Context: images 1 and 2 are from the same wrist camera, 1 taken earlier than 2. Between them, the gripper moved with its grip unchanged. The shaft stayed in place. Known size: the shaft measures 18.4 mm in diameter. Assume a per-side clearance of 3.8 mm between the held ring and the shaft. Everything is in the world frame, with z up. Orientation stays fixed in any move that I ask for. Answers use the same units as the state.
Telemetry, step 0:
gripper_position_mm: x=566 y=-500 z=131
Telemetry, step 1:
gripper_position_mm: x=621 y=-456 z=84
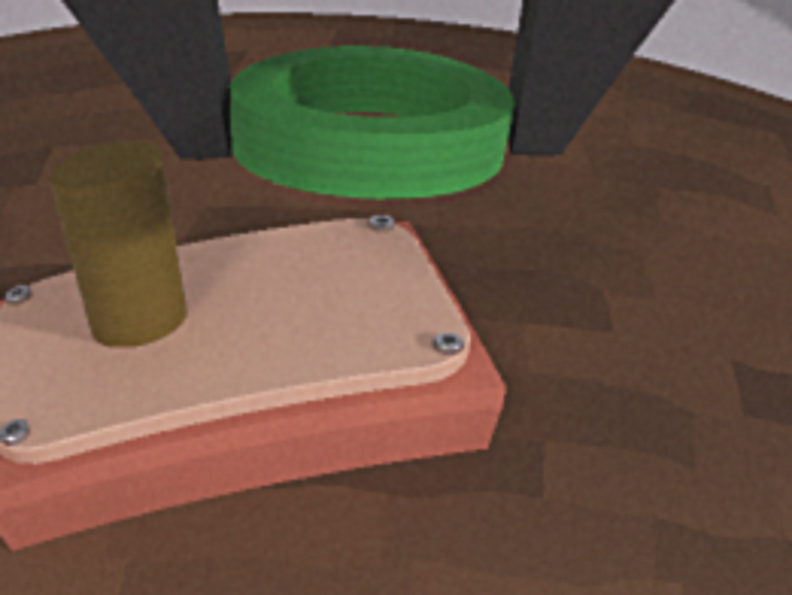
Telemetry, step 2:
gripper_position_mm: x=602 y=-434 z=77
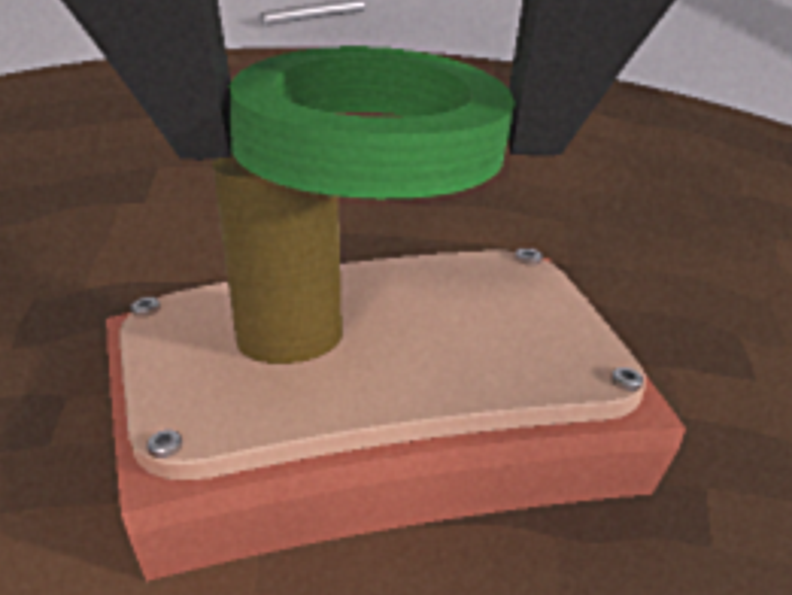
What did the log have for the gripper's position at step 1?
x=621 y=-456 z=84
